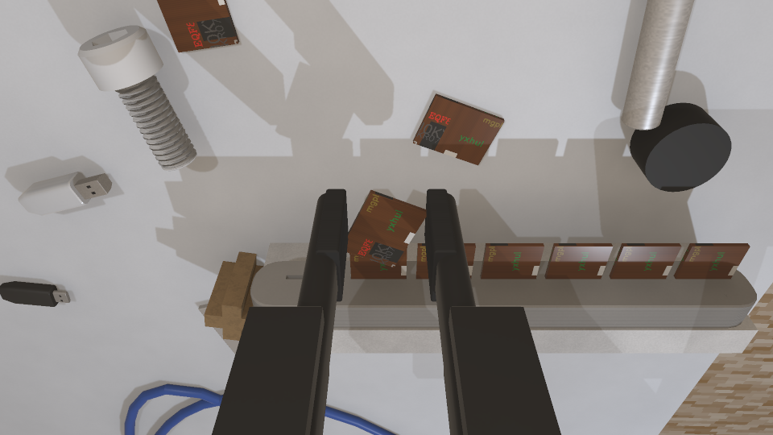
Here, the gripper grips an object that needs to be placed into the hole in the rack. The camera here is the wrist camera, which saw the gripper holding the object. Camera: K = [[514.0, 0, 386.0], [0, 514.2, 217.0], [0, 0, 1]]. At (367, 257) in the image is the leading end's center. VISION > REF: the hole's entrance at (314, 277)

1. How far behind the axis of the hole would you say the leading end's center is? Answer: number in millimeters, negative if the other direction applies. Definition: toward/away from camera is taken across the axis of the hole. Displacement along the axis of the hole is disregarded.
-6.4
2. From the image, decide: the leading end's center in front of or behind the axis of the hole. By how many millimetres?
In front, 6.4 mm
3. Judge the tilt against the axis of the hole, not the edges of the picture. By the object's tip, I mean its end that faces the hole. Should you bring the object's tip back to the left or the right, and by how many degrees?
The right, 24°
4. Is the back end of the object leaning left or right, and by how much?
Right, 24°
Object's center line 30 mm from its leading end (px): (397, 205)
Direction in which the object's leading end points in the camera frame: [-0.41, 0.71, 0.58]
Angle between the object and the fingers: 87 degrees
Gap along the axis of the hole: 15.1 mm
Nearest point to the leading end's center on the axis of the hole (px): (310, 251)
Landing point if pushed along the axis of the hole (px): (368, 282)
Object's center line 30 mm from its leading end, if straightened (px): (365, 199)
